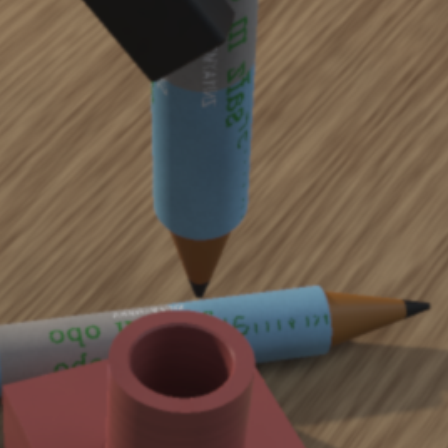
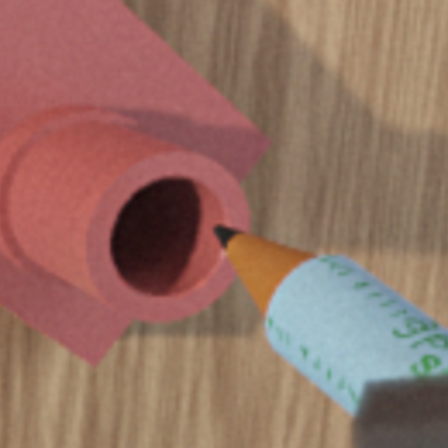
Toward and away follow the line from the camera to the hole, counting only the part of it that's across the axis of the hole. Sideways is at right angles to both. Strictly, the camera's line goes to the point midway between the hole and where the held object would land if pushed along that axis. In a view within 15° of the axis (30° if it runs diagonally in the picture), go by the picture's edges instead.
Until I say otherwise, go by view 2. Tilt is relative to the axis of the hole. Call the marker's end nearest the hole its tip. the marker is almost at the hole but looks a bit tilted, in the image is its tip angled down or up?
its tip is angled up.

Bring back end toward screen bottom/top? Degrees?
Toward screen top, 9.2°

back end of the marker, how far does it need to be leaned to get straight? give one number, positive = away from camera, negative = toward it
-7.9°

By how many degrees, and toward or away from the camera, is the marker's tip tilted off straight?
7.9 degrees, toward the camera.

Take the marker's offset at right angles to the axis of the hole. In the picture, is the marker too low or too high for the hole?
It's too high in the picture.

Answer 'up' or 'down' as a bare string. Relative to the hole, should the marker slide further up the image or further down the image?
down

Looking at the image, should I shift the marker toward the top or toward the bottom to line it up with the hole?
Shift it toward the bottom of the image.
